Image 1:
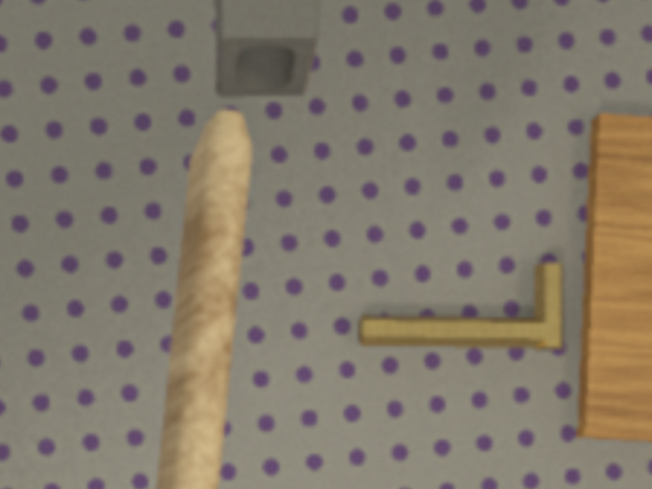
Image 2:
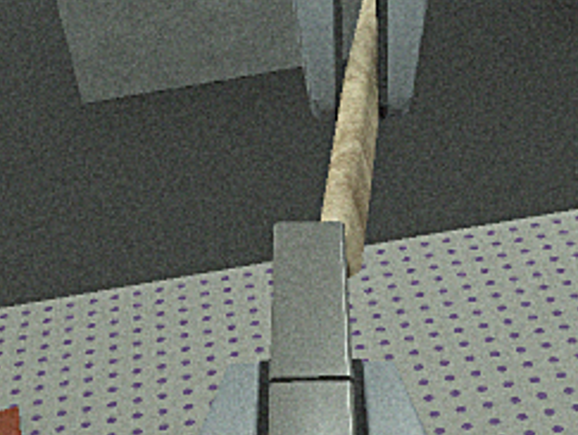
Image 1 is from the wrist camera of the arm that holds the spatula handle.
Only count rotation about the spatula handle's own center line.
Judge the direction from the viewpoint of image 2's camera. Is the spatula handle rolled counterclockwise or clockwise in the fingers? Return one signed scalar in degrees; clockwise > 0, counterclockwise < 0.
-17
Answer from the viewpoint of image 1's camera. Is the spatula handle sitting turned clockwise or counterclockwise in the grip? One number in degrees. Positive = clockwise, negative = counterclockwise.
+17
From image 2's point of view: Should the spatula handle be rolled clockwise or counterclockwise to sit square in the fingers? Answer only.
clockwise
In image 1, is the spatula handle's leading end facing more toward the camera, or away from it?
away
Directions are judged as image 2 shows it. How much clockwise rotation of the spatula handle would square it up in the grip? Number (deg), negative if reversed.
+17
